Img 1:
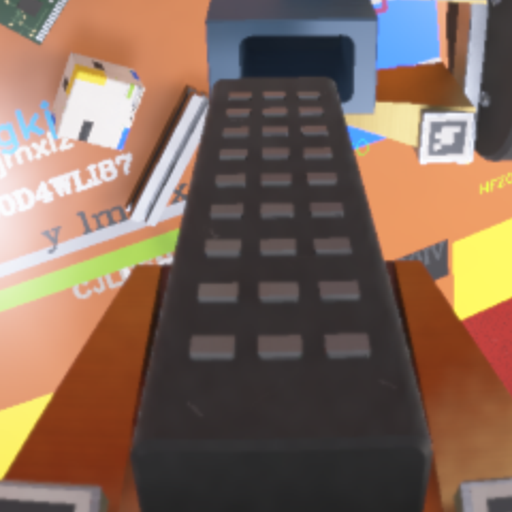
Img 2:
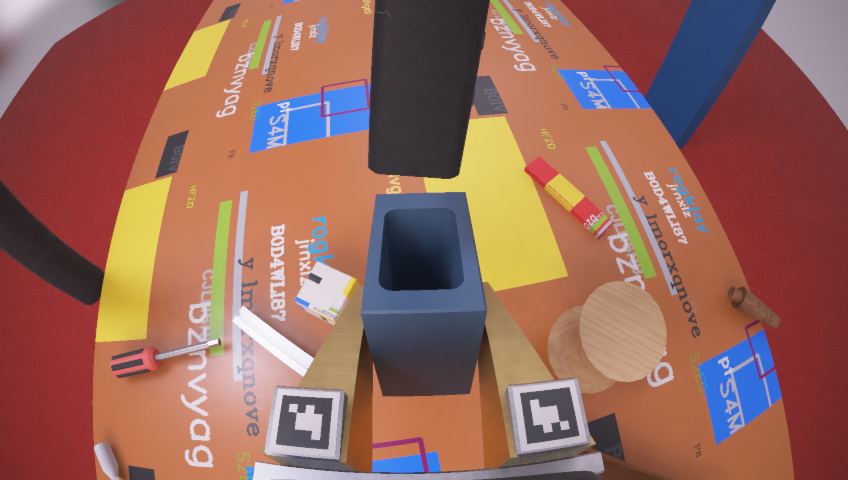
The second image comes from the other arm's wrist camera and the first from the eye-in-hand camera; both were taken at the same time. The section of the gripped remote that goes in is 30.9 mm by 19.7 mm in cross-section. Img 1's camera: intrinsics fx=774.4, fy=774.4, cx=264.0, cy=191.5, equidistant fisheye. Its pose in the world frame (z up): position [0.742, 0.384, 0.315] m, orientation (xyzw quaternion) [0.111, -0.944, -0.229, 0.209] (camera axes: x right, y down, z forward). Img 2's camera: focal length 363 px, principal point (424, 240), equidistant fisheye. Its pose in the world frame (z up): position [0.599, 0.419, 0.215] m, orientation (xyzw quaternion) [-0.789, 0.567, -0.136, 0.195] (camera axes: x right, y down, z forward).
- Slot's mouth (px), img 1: (297, 70)
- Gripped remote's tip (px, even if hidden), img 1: (274, 114)
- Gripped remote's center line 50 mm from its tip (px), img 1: (276, 197)
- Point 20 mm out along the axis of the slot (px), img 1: (299, 99)
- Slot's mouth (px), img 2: (420, 244)
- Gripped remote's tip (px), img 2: (413, 144)
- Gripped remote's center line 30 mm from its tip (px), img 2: (426, 22)
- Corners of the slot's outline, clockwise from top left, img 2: (385, 209), (454, 207), (465, 288), (377, 291)
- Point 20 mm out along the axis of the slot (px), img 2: (418, 182)
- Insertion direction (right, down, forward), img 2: [0.02, 0.74, 0.67]
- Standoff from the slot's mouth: 26.8 mm
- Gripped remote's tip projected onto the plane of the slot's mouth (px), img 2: (416, 228)
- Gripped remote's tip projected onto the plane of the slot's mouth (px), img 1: (274, 73)

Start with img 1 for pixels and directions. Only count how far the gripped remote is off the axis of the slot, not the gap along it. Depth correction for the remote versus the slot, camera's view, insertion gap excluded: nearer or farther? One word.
nearer

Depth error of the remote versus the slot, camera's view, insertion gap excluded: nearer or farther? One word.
farther

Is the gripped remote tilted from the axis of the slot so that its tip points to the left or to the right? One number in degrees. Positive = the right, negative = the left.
-0.4

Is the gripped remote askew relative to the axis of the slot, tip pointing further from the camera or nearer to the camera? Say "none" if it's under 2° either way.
Further

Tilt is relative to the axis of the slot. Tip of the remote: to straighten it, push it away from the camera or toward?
Toward
